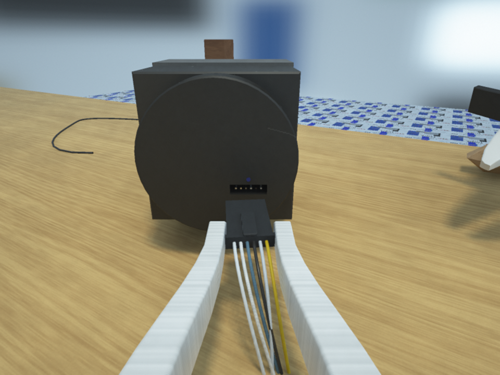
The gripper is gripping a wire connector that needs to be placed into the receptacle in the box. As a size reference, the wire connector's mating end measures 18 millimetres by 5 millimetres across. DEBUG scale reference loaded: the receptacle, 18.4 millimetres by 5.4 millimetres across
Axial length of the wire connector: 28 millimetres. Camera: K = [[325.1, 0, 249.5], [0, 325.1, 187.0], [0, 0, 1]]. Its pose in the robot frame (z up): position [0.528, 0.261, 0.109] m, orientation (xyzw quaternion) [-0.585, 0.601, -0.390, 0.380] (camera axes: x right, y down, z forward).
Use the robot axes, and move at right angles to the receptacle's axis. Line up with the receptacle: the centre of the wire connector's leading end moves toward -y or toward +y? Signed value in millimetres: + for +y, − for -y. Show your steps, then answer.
Move to the right ≈ 1.5 mm, along [-0.03, -1.00, -0.02]
Move further from the camera ≈ -2.0 mm, along [0.00, 0.02, -1.00]
y: 1.5 × -1.0 + -2.0 × 0.02 = -1.5 mm
Answer: -1.5
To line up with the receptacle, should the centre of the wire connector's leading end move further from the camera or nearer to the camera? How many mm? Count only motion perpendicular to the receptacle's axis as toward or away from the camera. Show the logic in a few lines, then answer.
Leading end at (245, 204), receptacle at (248, 189)
Gap along the axis ≈ 11.9 mm
Pushed straight in, it lands at (245, 193)
Its miss has a component of 3.6 px further from the camera
Scale that way ≈ 1.84 px/mm
Offset = 3.6 / 1.84 = 2.0 mm
Answer: 2.0 mm nearer
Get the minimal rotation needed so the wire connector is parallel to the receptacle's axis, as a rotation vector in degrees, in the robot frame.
[0, 4, -5]
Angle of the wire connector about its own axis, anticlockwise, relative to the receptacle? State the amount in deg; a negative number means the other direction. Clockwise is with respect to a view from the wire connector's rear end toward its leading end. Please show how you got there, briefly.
Across its leading end, its midline runs from (225, 205) to (264, 203)
Matched to the receptacle, that would run from (225, 205) to (264, 203)
So it's rolled about 0°
Answer: 0
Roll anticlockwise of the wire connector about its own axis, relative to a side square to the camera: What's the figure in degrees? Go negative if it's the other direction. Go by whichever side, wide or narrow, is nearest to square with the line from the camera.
-7
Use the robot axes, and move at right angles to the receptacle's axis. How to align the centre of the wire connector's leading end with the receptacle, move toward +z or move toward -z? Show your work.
Move to the right ≈ 1.5 mm, along [-0.03, -1.00, -0.02]
Move further from the camera ≈ -2.0 mm, along [0.00, 0.02, -1.00]
z: 1.5 × -0.02 + -2.0 × -1.0 = 2.0 mm
Answer: +z
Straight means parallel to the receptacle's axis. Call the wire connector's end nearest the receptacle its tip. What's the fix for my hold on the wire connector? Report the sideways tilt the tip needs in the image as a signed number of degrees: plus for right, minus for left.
5°
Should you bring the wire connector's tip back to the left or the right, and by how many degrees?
The right, 5°
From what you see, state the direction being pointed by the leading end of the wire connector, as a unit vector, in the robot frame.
[1.00, 0.06, 0.08]
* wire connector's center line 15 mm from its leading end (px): (247, 222)
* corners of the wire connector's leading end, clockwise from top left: (225, 200), (264, 198), (264, 207), (225, 209)
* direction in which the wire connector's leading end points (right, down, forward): [-0.09, -0.47, 0.88]
